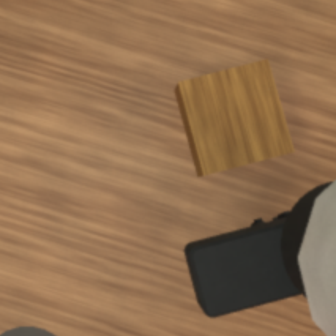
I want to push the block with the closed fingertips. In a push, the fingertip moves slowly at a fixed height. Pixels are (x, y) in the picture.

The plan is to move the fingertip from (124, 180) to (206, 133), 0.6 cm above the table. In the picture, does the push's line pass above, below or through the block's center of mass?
Through it

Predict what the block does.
It slides along with almost no turn.
